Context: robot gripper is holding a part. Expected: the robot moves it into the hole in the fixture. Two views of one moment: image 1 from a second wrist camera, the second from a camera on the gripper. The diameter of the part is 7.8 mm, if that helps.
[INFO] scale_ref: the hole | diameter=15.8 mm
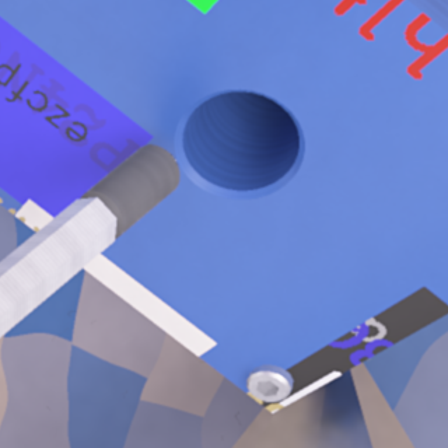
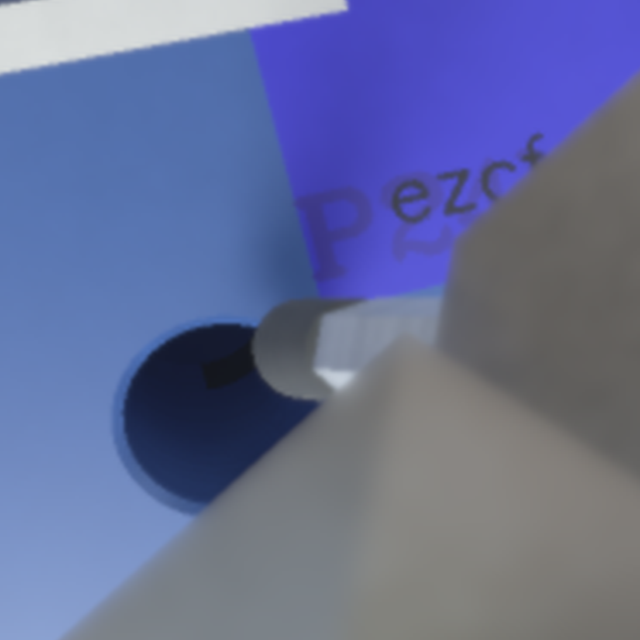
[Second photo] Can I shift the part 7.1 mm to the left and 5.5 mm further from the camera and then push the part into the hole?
Not yet. Tilt the part's rear end 16° to the left and 11° further from the camera, pivoting on its leading end. Then make that move, and slide it straight in.
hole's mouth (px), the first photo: [237, 146]
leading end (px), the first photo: [161, 165]
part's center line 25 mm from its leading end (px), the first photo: [43, 263]
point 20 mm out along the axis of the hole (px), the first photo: [191, 236]
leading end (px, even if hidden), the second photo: [299, 348]
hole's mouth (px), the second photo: [227, 419]
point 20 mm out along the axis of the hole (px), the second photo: [253, 506]
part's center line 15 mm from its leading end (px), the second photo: [367, 351]
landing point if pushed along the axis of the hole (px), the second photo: [291, 331]
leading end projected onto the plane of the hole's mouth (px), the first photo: [172, 145]
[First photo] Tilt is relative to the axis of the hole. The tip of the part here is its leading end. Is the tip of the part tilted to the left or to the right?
The tip is tilted to the right.
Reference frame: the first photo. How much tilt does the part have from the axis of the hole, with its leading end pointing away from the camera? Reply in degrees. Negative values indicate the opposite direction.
-7
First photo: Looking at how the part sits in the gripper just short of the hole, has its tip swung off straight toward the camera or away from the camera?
Its tip has swung 7° toward the camera.
